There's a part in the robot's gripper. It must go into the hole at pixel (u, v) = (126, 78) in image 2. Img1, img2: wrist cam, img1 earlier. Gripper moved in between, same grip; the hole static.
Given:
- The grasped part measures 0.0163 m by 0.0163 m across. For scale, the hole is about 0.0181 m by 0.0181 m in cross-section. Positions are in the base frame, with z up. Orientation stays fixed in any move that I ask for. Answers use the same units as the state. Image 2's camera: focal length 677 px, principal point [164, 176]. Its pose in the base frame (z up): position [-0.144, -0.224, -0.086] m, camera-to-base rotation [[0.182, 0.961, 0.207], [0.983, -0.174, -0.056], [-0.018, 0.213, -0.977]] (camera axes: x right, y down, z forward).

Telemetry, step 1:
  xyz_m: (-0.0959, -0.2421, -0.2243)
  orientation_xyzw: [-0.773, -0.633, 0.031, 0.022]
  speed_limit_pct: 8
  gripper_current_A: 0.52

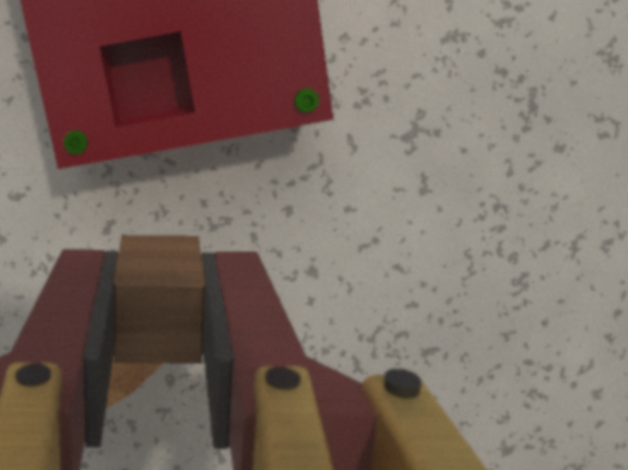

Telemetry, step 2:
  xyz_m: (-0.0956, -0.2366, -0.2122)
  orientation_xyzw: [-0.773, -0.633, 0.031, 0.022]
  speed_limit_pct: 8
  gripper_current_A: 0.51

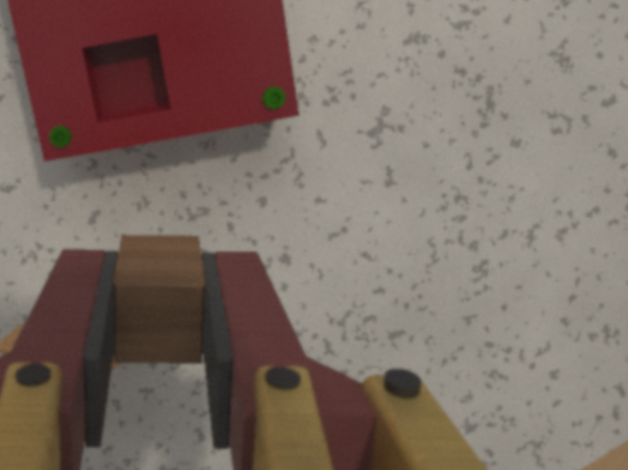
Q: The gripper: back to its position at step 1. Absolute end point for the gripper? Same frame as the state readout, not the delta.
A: (-0.0959, -0.2421, -0.2243)
